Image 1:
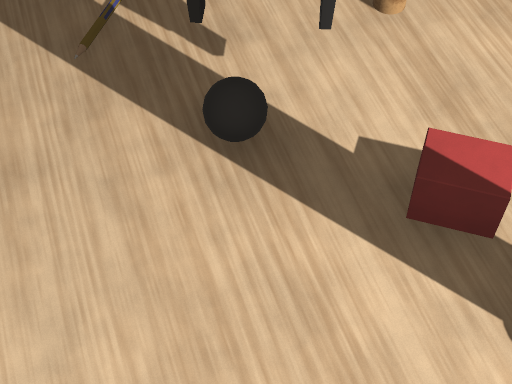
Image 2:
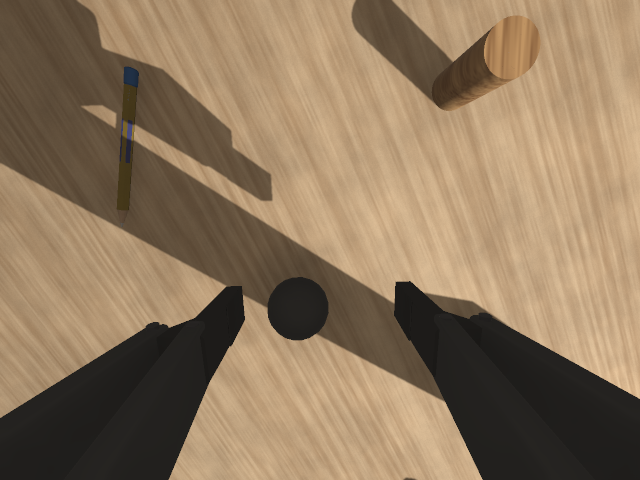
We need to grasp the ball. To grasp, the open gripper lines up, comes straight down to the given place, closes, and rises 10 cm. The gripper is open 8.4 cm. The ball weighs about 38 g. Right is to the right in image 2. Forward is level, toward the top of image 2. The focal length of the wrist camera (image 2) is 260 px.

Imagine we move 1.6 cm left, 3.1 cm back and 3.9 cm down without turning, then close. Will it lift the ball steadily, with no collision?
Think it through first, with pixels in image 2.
Open fingertips: [238, 318] and [353, 315]
Their height above the table: 4.7 cm
Way in: clear.
The fingers overlap it by 0.2 cm from their tips.
They meet a corner or a slope.
That's too steep for friction to hold.
Answer: No

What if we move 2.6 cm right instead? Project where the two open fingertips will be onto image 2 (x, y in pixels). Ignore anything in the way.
[290, 302] and [441, 298]

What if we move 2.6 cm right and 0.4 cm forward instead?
[290, 296] and [441, 291]

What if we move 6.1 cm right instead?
[352, 302] and [502, 298]

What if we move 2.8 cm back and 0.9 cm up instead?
[242, 359] and [396, 354]

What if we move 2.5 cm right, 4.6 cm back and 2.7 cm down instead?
[294, 346] and [415, 342]

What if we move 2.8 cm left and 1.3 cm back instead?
[194, 325] and [343, 321]

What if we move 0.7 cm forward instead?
[242, 290] and [395, 286]

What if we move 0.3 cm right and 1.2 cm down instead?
[254, 294] and [394, 290]
